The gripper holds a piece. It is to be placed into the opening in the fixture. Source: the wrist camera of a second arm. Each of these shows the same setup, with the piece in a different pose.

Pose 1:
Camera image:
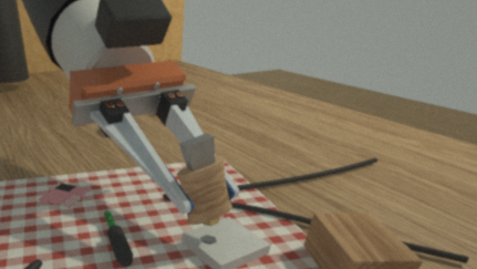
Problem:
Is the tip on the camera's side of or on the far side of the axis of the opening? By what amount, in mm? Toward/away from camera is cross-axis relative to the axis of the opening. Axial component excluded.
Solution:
2.6 mm to the far side
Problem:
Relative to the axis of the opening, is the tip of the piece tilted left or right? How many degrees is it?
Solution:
15° right
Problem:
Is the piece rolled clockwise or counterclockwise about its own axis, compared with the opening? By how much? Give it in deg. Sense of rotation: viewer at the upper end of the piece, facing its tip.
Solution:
11° clockwise
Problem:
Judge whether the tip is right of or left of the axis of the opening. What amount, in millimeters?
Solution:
0.3 mm right

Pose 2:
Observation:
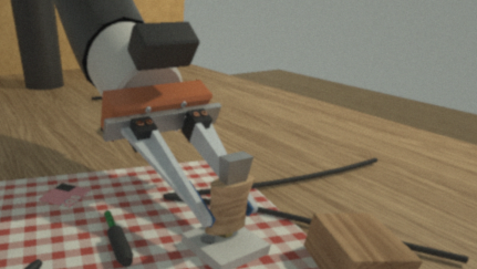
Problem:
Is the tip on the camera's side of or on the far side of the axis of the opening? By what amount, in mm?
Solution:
10.5 mm to the far side
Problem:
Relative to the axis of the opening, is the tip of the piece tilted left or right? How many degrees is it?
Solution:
0°
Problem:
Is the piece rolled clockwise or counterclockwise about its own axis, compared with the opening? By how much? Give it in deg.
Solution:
5° clockwise
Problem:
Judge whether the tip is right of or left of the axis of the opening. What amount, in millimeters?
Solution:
10.9 mm right
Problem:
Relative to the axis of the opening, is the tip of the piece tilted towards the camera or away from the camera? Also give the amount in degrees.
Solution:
0°

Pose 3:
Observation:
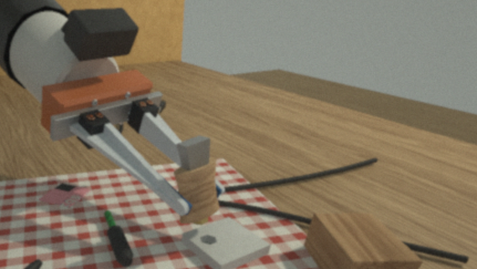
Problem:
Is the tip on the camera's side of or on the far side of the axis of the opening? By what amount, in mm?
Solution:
10.2 mm to the far side
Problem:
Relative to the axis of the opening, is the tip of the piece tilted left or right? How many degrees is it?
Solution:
10° right
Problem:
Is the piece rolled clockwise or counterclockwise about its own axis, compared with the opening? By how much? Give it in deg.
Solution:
1° counterclockwise
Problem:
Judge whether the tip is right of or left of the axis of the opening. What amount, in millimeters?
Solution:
7.7 mm left
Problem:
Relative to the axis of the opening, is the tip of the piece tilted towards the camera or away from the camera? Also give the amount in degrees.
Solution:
1° towards

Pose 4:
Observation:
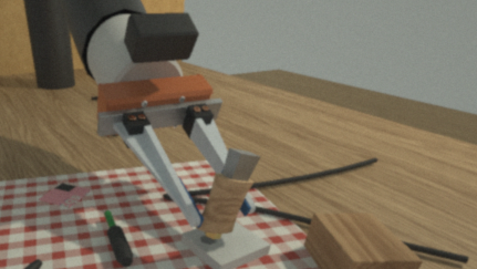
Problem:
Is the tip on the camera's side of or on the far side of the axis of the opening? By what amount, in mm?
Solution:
4.7 mm to the camera's side
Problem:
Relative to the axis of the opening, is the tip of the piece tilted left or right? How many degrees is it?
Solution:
13° left
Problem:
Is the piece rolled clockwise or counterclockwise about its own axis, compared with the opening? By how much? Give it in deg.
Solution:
0°
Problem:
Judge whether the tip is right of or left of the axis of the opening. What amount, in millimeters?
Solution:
2.0 mm right
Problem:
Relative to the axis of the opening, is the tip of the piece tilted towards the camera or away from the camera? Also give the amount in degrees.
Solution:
13° towards

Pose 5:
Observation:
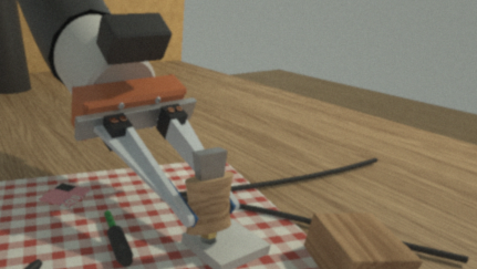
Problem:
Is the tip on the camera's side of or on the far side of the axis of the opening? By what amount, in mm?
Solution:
3.1 mm to the camera's side
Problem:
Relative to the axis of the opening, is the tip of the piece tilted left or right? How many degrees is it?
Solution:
6° right
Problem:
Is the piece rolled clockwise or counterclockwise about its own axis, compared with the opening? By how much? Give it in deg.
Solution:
12° clockwise
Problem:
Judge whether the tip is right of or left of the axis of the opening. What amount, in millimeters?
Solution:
0.2 mm left
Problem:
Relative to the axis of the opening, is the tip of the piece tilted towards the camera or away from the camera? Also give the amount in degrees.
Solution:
5° towards

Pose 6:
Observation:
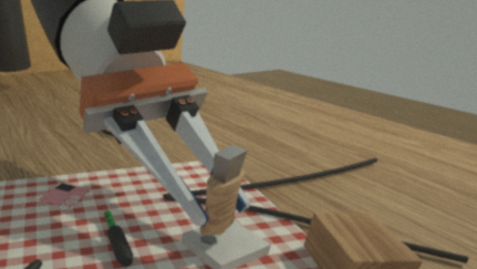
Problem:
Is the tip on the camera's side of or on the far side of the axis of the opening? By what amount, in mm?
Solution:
1.6 mm to the far side
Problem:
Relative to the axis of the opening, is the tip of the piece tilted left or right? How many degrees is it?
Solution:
2° left
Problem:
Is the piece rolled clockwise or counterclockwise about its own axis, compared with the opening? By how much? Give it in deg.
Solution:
13° counterclockwise
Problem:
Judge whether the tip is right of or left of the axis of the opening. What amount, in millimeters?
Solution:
4.6 mm right
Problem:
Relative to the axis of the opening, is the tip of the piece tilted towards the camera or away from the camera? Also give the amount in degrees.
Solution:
4° away
